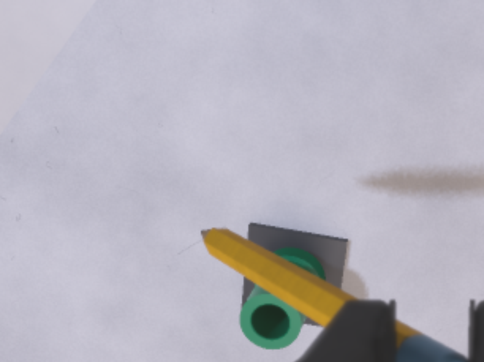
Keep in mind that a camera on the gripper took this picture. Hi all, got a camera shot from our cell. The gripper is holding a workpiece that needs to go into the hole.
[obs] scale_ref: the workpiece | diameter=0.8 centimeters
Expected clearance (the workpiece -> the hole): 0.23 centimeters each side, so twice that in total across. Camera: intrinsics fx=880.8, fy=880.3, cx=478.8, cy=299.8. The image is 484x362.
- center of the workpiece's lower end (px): (201, 231)
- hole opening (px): (270, 322)
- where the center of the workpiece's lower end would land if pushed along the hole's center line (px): (235, 193)
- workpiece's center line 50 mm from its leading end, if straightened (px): (136, 305)
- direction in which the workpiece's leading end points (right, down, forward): [-0.56, -0.24, 0.79]
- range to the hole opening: 29.8 cm
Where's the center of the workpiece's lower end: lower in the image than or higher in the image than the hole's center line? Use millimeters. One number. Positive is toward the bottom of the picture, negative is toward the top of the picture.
-44
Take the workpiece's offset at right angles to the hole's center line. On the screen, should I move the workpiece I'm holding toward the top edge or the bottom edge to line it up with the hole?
bottom
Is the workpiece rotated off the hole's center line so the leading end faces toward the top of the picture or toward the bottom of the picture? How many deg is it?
down, 5°
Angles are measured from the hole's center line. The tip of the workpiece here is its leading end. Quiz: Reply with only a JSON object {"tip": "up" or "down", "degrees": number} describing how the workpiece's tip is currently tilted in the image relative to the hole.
{"tip": "down", "degrees": 5}
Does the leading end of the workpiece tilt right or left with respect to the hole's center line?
left
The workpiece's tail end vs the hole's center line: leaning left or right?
right
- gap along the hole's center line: 37 mm
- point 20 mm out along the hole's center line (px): (256, 349)
